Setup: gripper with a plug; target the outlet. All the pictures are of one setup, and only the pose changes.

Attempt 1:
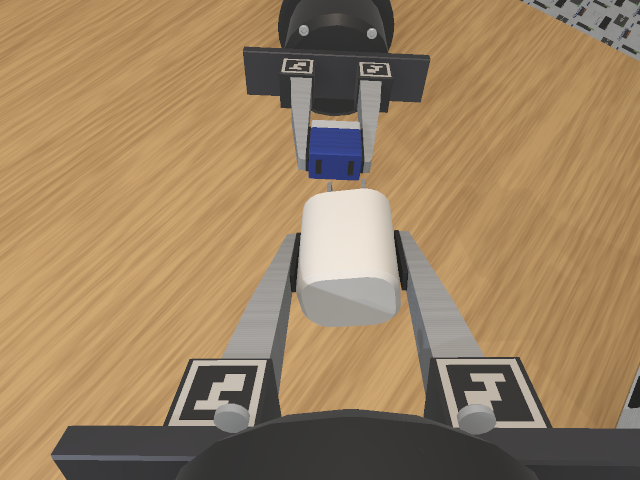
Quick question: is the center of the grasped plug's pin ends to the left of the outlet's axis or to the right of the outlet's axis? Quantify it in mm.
right, 4.7 mm
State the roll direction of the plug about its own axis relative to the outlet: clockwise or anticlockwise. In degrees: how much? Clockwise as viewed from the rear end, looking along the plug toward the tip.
anticlockwise, 11°
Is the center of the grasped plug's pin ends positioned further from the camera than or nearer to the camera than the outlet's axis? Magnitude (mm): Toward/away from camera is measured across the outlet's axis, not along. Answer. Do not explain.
further, 2.5 mm
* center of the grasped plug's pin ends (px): (346, 186)

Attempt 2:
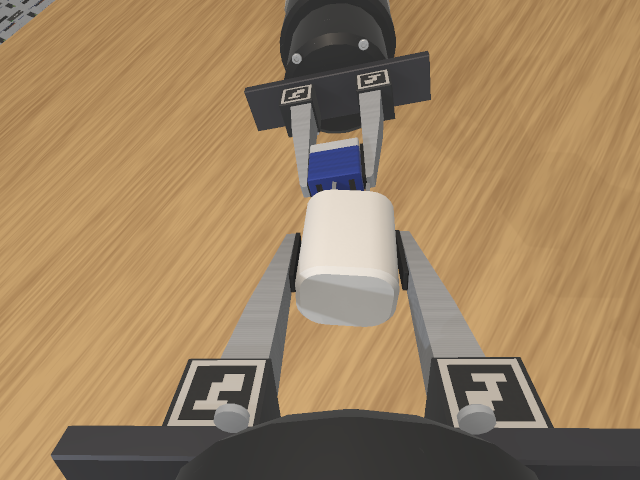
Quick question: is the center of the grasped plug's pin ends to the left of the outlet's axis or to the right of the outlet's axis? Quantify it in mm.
right, 5.5 mm
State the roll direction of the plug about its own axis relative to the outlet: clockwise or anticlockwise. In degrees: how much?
clockwise, 12°
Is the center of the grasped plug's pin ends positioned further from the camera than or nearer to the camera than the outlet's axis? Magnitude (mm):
nearer, 0.6 mm
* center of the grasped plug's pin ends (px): (350, 188)

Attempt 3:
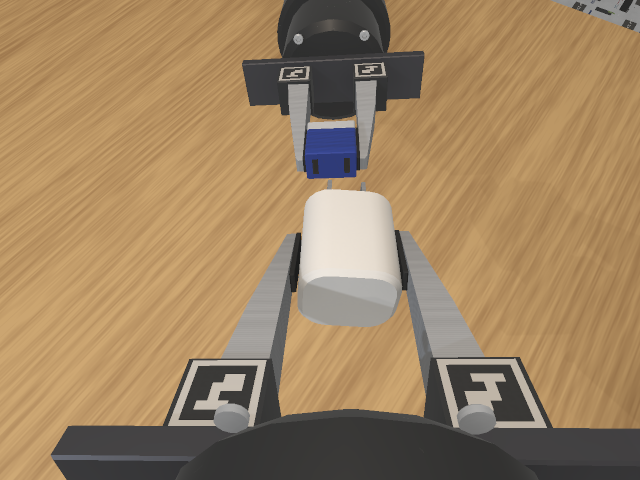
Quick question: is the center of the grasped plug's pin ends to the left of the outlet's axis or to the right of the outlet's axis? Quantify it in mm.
right, 5.7 mm
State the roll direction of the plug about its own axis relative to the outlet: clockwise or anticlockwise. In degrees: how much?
clockwise, 7°
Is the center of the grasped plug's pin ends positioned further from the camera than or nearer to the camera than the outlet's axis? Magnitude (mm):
further, 1.0 mm
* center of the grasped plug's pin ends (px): (345, 187)

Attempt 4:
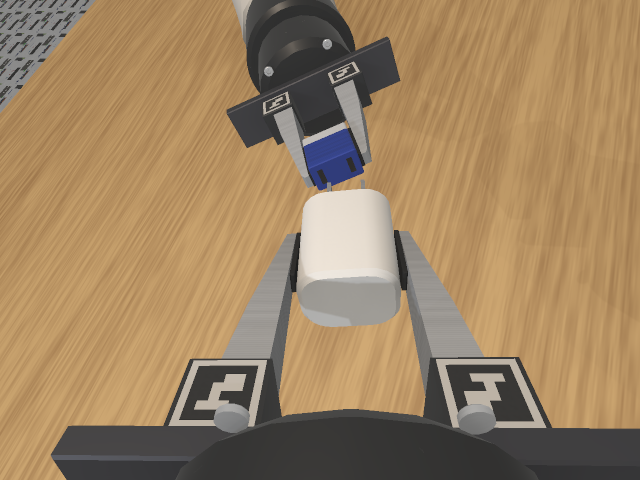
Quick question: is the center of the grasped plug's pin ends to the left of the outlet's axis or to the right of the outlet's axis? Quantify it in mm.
right, 1.6 mm
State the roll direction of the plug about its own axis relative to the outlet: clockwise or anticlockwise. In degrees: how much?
clockwise, 14°
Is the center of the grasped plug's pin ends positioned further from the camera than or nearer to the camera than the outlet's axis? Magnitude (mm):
nearer, 0.3 mm
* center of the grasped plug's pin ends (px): (346, 187)

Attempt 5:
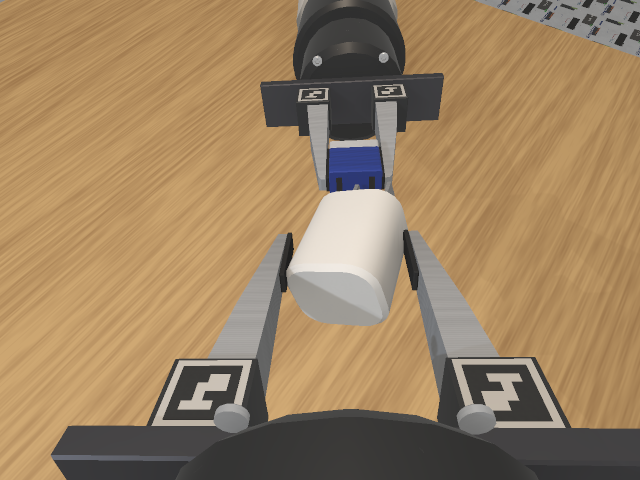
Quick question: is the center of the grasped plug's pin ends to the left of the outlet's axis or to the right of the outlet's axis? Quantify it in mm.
right, 7.3 mm
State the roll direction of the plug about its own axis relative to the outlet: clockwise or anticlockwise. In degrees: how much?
anticlockwise, 15°
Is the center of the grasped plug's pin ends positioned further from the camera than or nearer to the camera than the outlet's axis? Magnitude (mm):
nearer, 0.2 mm
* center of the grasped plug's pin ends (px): (375, 189)

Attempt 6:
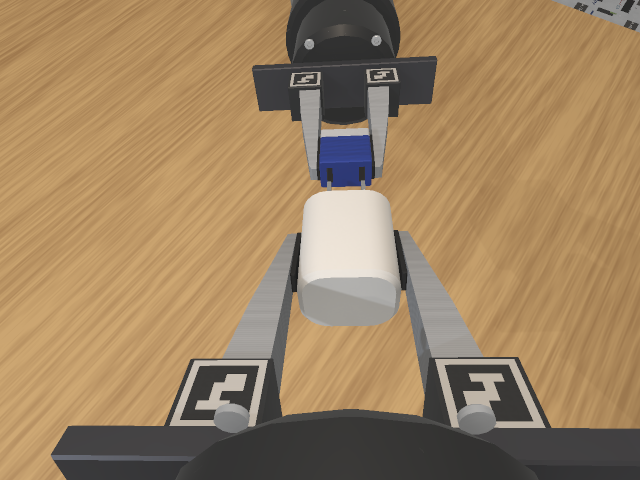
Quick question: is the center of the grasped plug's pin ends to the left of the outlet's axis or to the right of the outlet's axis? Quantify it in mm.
0.0 mm
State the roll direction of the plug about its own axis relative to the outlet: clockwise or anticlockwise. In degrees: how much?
0°
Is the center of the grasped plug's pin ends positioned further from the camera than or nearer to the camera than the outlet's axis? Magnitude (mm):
0.0 mm
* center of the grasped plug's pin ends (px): (346, 187)

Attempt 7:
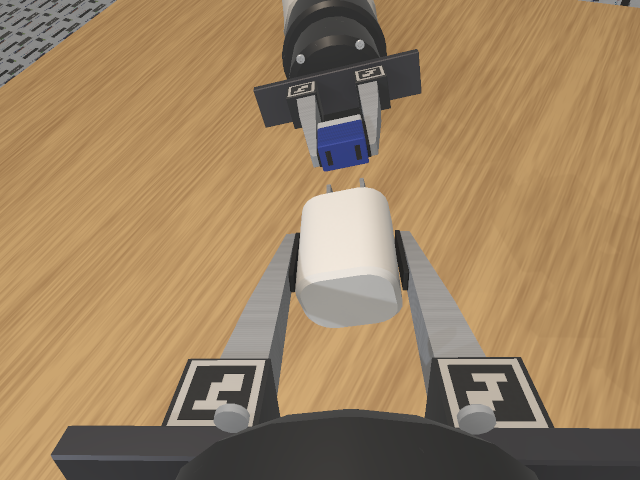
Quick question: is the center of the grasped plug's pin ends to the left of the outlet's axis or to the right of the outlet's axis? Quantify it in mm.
left, 0.1 mm
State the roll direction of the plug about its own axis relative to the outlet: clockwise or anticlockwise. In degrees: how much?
anticlockwise, 2°
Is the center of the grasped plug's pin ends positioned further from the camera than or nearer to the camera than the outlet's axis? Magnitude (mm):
nearer, 0.4 mm
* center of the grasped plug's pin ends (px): (346, 187)

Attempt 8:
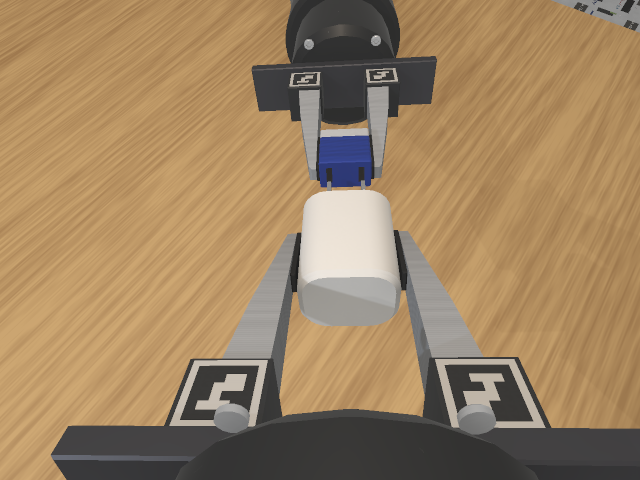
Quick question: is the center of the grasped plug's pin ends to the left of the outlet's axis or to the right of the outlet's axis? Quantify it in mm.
right, 0.2 mm
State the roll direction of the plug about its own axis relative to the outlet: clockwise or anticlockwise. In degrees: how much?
0°
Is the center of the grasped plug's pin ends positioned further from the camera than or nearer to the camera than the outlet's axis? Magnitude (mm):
further, 0.1 mm
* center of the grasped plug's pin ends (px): (346, 187)
